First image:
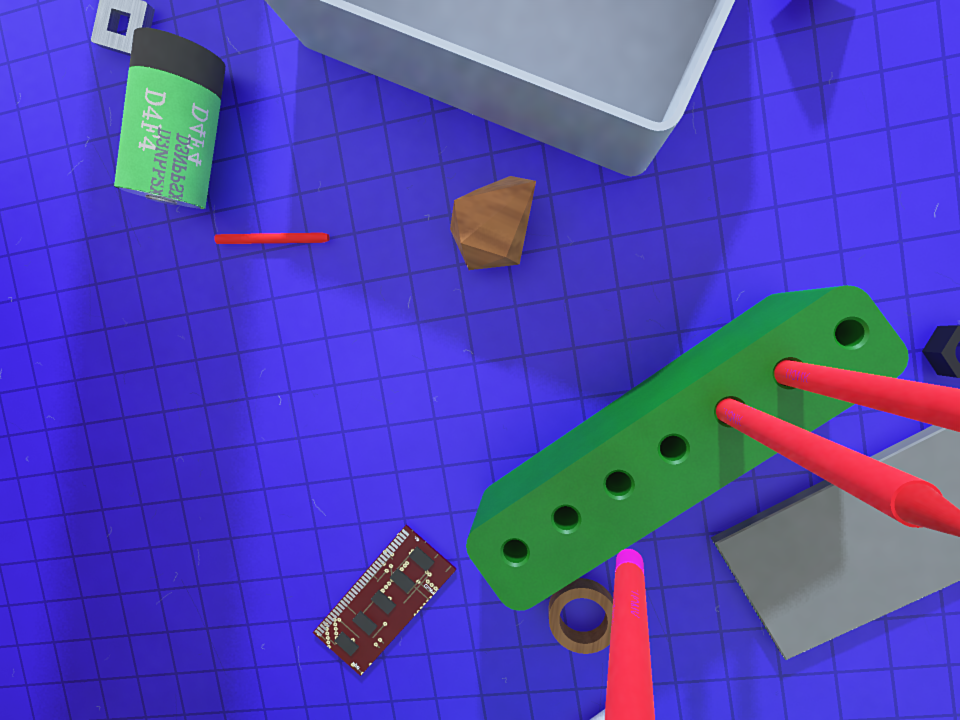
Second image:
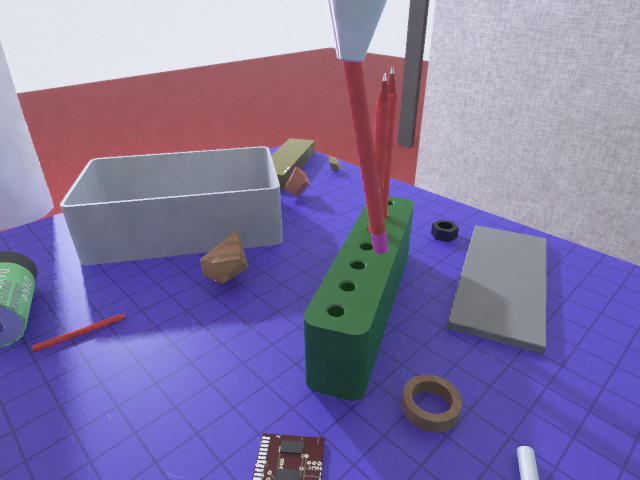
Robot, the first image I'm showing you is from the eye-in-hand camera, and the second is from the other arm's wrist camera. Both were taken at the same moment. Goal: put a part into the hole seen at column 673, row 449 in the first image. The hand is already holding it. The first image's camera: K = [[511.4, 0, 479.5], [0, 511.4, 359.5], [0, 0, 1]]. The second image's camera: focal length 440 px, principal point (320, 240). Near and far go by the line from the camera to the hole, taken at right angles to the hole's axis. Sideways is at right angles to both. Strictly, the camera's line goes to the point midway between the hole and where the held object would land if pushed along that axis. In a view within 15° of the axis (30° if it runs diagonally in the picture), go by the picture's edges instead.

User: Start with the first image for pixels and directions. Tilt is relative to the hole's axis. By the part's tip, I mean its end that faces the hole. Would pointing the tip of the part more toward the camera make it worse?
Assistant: No

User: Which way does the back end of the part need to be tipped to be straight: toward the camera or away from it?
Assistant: The back end needs to be tipped away from the camera.

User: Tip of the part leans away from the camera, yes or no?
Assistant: Yes

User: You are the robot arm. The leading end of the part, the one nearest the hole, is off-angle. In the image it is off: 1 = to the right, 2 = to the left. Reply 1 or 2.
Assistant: 1

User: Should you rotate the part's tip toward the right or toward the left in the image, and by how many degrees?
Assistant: Toward the left, 4.6°

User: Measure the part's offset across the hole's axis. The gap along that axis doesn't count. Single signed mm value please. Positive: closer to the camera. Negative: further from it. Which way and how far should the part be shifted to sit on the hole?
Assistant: 18

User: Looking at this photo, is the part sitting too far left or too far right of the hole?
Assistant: It's sitting too far left.

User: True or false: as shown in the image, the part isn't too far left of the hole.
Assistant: False
